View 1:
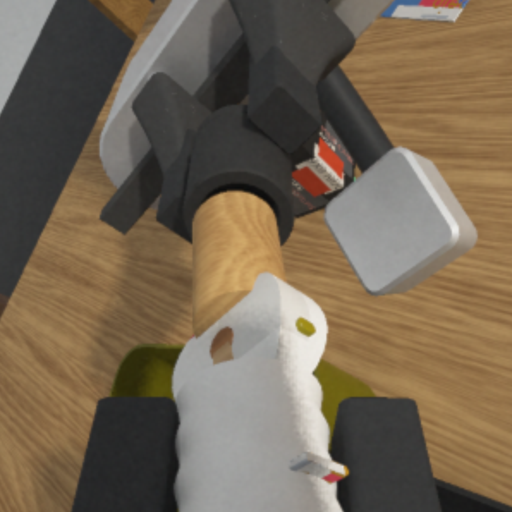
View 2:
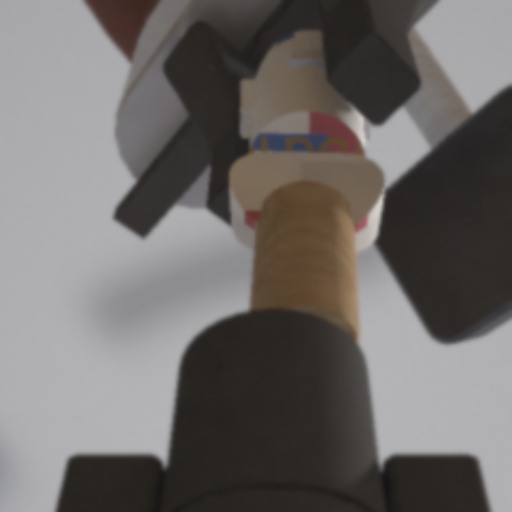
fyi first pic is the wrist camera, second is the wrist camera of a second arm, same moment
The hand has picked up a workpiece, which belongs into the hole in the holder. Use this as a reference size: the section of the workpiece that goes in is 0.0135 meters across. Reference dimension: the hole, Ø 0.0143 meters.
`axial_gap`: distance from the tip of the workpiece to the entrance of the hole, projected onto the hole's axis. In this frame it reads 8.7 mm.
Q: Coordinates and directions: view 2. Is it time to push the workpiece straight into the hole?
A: Not yet. Swing the workpiece's tail end 2 degrees left and 4 degrees away from the camera, pivoting on its tip. Move the workpiece 3.4 mm left and 3.8 mm toward the camera. Then guide it straight in.
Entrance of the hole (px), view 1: (238,220)
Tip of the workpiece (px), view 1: (234,226)
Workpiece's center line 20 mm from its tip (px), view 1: (242,316)
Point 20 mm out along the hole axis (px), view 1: (235,297)
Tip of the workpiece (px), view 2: (303,343)
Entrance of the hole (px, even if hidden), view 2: (273,377)
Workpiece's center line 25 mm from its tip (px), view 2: (305,208)
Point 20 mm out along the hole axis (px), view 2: (273,259)
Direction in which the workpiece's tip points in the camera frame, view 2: [-0.04, 0.82, -0.57]
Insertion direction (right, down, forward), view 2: [0.00, 0.78, -0.63]
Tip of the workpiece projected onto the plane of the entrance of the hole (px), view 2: (305,399)
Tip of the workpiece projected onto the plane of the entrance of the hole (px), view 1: (236,195)
